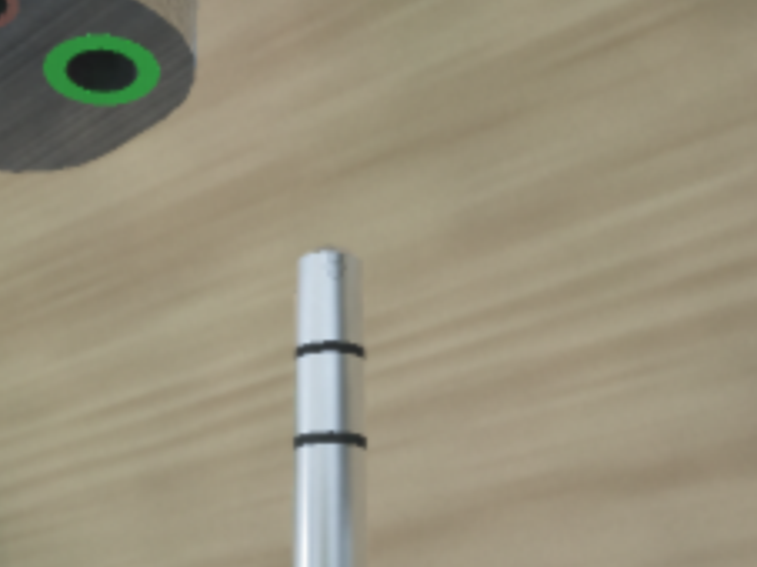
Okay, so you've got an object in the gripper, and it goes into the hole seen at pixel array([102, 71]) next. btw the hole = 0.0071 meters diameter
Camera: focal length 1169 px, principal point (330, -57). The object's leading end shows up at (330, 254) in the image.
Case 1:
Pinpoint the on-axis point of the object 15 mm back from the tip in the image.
(330, 421)
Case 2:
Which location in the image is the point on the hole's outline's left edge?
(65, 70)
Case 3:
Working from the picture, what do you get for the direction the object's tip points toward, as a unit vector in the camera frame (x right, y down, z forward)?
[0.00, -0.82, 0.57]
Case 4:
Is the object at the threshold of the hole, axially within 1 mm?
No
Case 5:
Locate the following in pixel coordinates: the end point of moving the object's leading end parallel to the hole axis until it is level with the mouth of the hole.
(321, 108)
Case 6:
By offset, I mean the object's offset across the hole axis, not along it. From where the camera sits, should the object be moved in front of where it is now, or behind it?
in front
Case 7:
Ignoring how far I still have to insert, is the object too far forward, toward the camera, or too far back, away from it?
It's too far back.
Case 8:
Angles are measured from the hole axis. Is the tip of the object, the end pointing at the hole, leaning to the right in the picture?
Yes
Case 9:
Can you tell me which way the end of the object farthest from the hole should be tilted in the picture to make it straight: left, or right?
Right
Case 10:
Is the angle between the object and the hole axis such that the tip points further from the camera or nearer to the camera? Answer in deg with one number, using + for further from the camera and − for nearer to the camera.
-9
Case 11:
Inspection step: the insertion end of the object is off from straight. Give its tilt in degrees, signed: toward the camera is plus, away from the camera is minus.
9°
